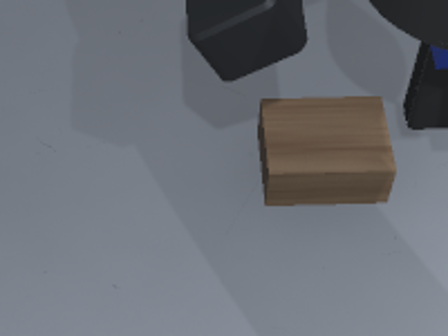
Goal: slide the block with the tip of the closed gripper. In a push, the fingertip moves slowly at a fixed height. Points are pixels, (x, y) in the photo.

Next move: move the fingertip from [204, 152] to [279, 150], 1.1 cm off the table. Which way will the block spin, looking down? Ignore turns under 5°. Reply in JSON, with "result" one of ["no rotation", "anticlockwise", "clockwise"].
{"result": "no rotation"}

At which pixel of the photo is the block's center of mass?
[323, 150]

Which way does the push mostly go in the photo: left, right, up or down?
right
